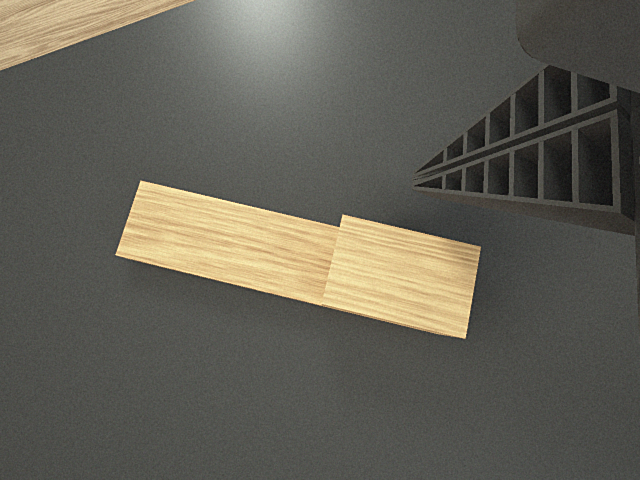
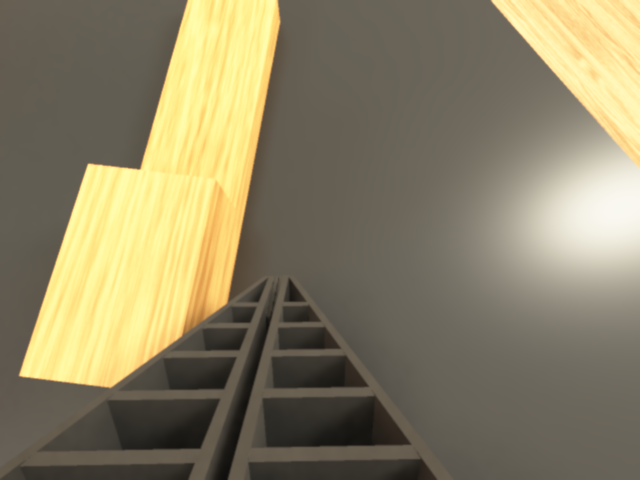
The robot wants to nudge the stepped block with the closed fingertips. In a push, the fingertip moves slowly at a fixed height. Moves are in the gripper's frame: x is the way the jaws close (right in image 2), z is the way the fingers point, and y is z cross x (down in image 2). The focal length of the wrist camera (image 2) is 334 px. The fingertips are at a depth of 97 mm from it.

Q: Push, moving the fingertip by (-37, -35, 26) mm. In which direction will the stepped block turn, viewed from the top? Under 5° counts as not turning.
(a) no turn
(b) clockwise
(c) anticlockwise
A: a

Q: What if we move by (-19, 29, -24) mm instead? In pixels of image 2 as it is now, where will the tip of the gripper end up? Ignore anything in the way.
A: (201, 448)

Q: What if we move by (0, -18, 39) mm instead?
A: (287, 203)

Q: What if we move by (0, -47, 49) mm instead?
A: (286, 118)

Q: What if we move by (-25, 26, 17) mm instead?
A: (218, 337)

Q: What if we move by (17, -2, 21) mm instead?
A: (333, 259)

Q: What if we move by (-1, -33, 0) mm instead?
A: (271, 184)
